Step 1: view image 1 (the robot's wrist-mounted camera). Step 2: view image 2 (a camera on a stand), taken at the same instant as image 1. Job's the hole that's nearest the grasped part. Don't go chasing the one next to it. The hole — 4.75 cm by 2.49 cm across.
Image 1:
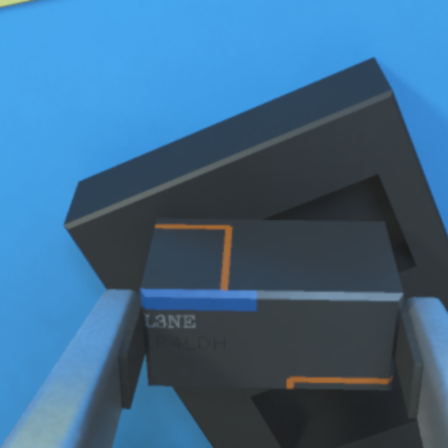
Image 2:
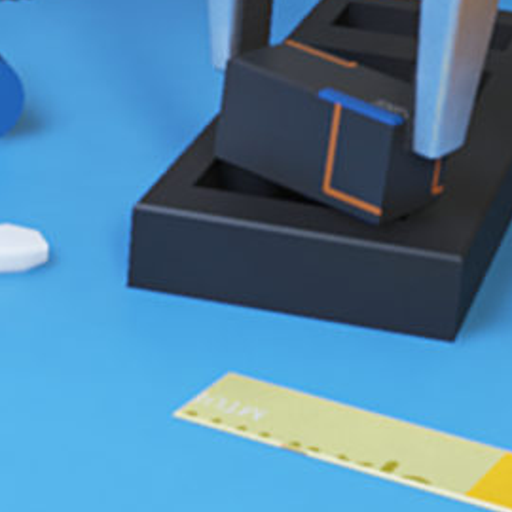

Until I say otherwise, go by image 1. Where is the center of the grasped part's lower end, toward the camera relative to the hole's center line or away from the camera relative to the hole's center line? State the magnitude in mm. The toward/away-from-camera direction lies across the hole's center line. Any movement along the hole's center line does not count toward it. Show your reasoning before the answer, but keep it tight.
Image 1: leading end at [269, 263], hole at [292, 262]
Image 2: leading end at [325, 181], hole at [310, 184]
Let g be the gap along the axis, d the offset away from image 1's camera, and s the offset to the right in image 1
s ≈ -4.8 mm
In image 1 it looks -0.4 mm out along the axis: 0.59 g + 0.81 d + 0.02 s = -0.4
In image 2 it looks 0.9 mm out along the axis: 0.94 g + 0.31 d + 0.17 s = 0.9
Solving: g = 2.6 mm, d = -2.2 mm
So: Toward, 2.2 mm

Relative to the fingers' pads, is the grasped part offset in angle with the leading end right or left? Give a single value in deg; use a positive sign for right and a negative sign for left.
-1

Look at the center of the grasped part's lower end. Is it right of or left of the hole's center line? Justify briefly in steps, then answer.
Leading end at [269, 263], hole at [292, 262]
Gap along the axis ≈ 2.5 mm
Pushed straight in, it lands at [268, 256]
Its miss has a component of 22.6 px left
Scale that way ≈ 4.73 px/mm
Offset = 22.6 / 4.73 = 4.8 mm
So: Left

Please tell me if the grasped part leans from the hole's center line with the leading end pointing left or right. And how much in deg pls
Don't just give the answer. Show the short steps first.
Leading end at [269, 263]
20 mm back along its center line: [270, 328]
If it were straight, that would be at [276, 327]
The difference has a component of 6.0 px left
At about 5.45 px/mm, that's 6.0 / 5.45 = 1.1 mm
Its tail end leans asin(1.1 / 20) = 3° that way, so its leading end points right
So: Right, 3°

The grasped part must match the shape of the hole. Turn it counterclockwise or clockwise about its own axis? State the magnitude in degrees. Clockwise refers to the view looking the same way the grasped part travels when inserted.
Counterclockwise, 24°

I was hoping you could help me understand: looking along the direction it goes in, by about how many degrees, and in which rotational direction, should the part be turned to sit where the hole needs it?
24° counterclockwise
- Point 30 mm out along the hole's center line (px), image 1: [307, 362]
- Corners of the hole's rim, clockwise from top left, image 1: [165, 257], [378, 173], [416, 266], [215, 340]
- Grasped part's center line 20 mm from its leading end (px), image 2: [338, 96]
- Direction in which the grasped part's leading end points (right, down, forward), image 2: [-0.14, 0.94, 0.30]
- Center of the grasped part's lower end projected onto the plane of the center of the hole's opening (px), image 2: [324, 192]
